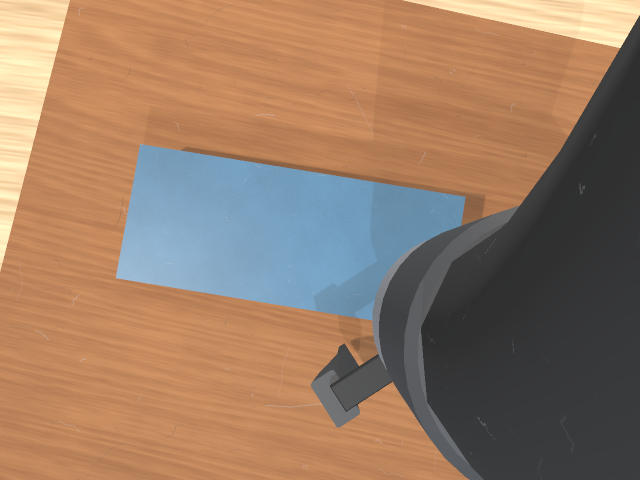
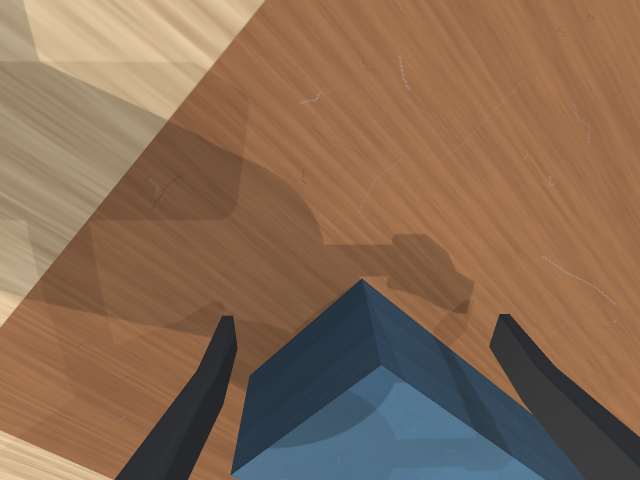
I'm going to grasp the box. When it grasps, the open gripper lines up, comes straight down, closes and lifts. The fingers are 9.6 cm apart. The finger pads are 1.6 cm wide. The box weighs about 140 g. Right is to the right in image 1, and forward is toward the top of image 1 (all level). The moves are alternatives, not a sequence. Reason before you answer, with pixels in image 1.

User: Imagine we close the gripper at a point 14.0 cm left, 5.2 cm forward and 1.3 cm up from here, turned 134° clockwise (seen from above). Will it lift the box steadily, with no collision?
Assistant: Open fingertips: [156, 301] and [191, 132]
Their height above the table: 2.9 cm
Way in: clear.
The fingers overlap it by 1.5 cm from their tips.
Width at the pads: 7.2 cm
Once gripped, the pads press on it head-on.
Weight: about 140 g
Center of mass: [293, 239], 6.7 cm horizontally from the middle of where it's gripped
The pads can hold that.
Answer: Yes.

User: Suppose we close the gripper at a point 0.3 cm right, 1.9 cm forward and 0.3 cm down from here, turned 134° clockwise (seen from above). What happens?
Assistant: Open fingertips: [411, 358] and [441, 195]
Their height above the table: 1.4 cm
Way in: clear.
The fingers overlap it by 3.0 cm from their tips.
Width at the pads: 7.2 cm
Once gripped, the pads press on it head-on.
Weight: about 140 g
Center of mass: [293, 239], 8.2 cm horizontally from the middle of where it's gripped
The pads can hold that.
Answer: It's held firmly, and lifts cleanly.

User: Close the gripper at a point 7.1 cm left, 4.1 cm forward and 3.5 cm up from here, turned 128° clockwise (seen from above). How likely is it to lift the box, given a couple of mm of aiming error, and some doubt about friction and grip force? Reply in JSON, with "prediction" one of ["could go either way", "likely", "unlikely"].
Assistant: Open fingertips: [287, 326] and [305, 142]
Their height above the table: 5.1 cm
Way in: clear.
Between the pads: nothing. They close 0.7 cm short of it.
Answer: {"prediction": "unlikely"}

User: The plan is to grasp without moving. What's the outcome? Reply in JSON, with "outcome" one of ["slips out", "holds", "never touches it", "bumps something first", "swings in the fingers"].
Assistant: Open fingertips: [352, 355] and [493, 263]
Their height above the table: 1.6 cm
Way in: clear.
The fingers overlap it by 2.7 cm from their tips.
They meet a corner or a slope.
That's too steep for friction to hold.
Answer: {"outcome": "slips out"}

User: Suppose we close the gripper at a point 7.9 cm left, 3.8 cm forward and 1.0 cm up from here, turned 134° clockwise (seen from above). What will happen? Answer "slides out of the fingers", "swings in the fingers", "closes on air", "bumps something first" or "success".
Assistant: Open fingertips: [267, 326] and [300, 158]
Their height above the table: 2.6 cm
Way in: clear.
The fingers overlap it by 1.8 cm from their tips.
Width at the pads: 7.2 cm
Once gripped, the pads press on it head-on.
Weight: about 140 g
Center of mass: [293, 239], 0.4 cm horizontally from the middle of where it's gripped
The pads can hold that.
Answer: success

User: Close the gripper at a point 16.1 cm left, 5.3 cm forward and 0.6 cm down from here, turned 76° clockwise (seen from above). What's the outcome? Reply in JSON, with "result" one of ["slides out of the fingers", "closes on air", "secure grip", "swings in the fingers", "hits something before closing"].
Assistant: Open fingertips: [87, 162] and [204, 274]
Their height above the table: 1.0 cm
Way in: a finger hits the box at [182, 285].
Answer: {"result": "hits something before closing"}
